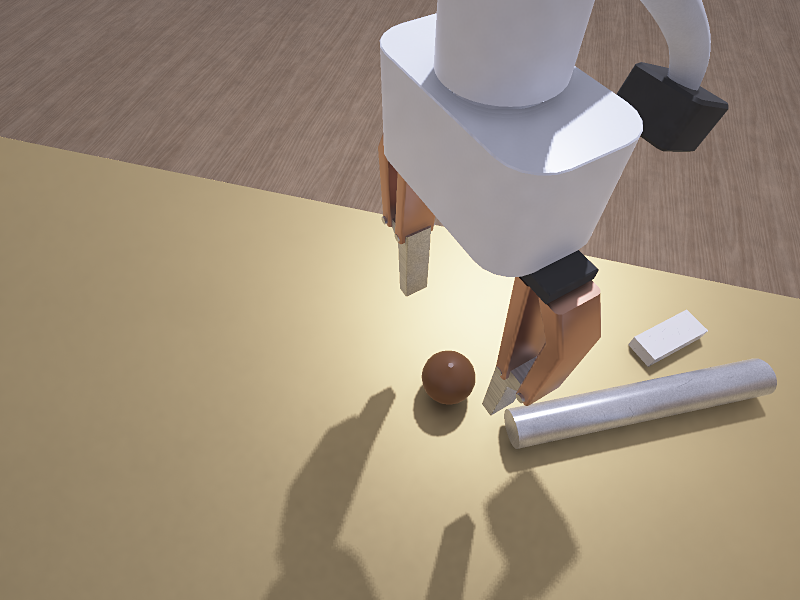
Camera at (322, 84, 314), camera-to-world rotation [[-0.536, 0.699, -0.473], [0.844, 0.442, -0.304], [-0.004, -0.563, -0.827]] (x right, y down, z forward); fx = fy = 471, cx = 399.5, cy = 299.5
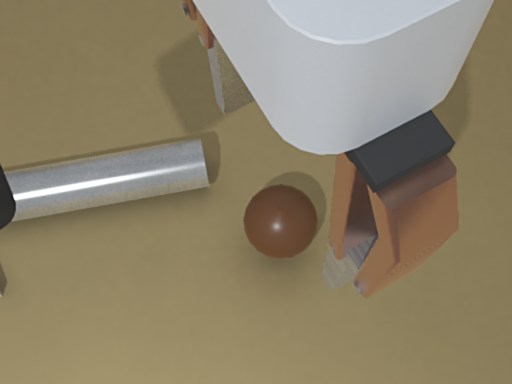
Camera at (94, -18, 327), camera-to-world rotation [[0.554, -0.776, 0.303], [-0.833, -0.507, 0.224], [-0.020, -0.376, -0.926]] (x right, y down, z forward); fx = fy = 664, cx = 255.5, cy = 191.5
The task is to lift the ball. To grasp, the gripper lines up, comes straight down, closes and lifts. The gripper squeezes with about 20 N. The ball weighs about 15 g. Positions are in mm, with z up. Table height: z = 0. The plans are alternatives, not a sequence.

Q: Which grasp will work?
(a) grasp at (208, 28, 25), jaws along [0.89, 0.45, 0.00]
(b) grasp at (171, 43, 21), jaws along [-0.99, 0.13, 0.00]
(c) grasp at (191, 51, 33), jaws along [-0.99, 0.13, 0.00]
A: (b)

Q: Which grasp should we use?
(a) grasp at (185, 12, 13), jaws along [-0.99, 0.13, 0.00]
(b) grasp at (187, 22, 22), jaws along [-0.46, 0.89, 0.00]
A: (b)

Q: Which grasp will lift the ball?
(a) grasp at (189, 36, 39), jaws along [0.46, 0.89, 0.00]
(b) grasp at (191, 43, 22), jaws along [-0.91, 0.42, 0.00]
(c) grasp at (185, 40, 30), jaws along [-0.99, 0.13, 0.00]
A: (b)

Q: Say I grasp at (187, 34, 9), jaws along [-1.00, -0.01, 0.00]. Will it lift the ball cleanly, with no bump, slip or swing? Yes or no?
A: Yes

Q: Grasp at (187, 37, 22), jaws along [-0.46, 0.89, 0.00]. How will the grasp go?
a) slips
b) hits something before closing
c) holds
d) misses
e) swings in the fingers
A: c

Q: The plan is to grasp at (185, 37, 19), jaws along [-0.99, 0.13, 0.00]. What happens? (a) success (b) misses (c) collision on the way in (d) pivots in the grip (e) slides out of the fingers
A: a
